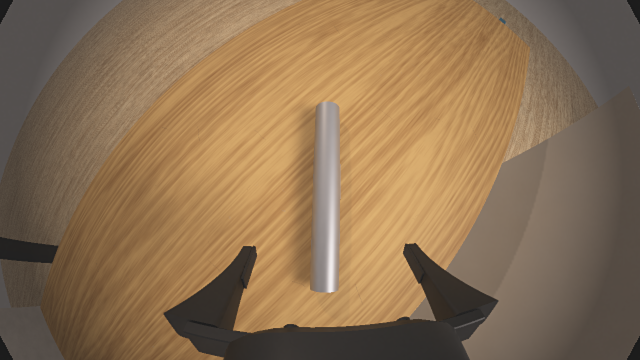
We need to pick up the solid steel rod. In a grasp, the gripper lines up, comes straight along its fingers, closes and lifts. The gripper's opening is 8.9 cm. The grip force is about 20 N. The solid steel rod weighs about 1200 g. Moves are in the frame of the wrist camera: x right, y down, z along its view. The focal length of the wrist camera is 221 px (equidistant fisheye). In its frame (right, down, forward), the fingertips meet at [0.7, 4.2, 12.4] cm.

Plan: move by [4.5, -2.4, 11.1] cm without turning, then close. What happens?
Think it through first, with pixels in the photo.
Open fingertips: [327, 197] and [405, 196]
Their height above the table: 2.2 cm
Way in: a finger hits the solid steel rod at [326, 205].
Answer: A finger hits the solid steel rod on the way in.

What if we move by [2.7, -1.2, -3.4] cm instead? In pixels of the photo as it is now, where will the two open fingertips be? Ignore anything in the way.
[295, 251] and [473, 239]

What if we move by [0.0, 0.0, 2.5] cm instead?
[266, 240] and [391, 238]

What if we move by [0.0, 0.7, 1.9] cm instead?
[264, 251] and [393, 249]

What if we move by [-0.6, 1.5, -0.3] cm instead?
[247, 274] and [395, 272]

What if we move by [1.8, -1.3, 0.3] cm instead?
[285, 229] and [428, 225]

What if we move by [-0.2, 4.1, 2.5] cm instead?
[266, 290] and [384, 288]

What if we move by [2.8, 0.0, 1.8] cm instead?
[306, 243] and [430, 237]

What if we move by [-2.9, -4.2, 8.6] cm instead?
[251, 179] and [343, 179]
